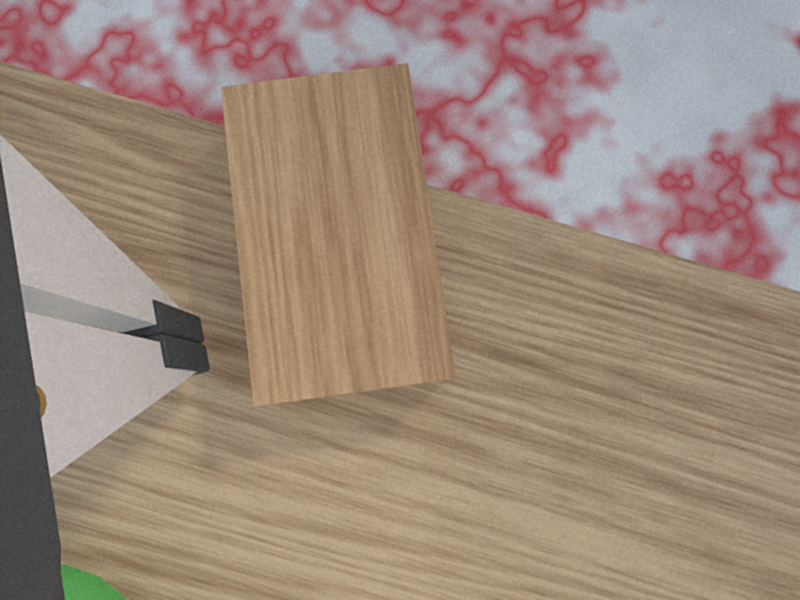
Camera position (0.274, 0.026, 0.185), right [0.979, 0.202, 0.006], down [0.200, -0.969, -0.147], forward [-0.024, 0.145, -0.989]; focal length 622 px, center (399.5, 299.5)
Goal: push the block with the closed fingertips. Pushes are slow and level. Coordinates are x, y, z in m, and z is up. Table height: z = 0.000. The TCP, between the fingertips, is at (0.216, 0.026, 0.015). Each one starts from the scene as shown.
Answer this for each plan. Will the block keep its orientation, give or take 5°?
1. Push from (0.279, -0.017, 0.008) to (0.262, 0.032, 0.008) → Yes
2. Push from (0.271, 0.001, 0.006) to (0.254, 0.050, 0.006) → Yes
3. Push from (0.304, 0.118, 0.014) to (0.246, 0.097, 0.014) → No
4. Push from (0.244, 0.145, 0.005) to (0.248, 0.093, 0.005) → Yes
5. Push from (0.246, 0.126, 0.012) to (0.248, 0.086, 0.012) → Yes
